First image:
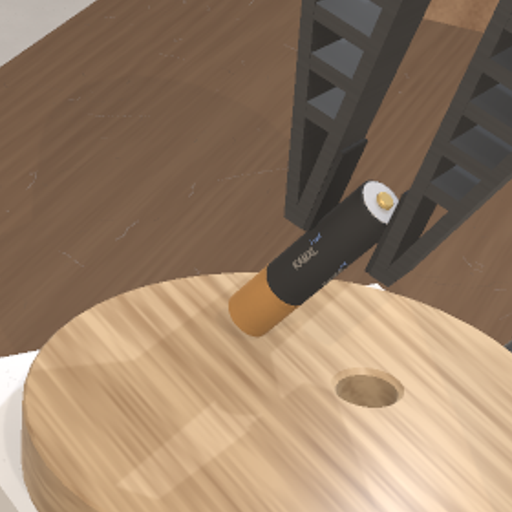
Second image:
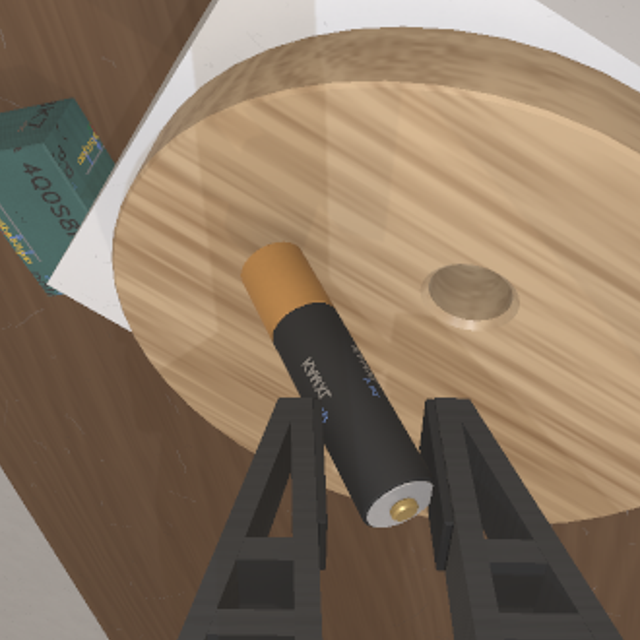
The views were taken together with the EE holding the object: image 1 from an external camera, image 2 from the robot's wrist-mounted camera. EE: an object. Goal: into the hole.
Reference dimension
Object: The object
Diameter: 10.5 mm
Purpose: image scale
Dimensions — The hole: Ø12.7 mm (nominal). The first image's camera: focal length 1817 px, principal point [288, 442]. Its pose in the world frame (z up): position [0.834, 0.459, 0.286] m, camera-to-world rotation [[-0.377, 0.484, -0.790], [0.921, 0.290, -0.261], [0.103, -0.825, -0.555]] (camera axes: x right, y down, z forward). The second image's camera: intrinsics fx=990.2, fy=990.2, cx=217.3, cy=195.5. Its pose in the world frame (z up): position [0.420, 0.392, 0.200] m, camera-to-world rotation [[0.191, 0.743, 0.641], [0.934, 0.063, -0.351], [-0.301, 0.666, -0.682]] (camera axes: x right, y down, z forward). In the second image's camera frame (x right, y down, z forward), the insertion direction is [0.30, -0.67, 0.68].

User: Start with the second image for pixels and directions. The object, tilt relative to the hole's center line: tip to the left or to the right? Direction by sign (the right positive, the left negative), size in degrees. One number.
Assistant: -37

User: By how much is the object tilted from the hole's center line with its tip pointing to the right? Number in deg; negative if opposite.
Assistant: -37

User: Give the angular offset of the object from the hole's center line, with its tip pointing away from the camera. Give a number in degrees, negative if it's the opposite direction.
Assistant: +5
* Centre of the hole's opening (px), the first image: [367, 387]
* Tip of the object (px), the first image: [247, 315]
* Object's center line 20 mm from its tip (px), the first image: [306, 266]
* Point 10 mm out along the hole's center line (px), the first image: [374, 344]
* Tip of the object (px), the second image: [271, 265]
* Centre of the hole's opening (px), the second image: [469, 298]
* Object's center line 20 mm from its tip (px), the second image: [323, 361]
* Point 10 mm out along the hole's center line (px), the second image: [460, 348]
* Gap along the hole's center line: 3.6 mm
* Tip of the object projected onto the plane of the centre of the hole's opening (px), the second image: [277, 248]
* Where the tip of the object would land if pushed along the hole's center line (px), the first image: [246, 330]

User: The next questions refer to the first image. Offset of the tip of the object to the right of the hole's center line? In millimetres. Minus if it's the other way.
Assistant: -25.9

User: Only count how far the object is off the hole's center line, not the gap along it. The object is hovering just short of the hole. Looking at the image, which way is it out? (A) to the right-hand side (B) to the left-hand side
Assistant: B
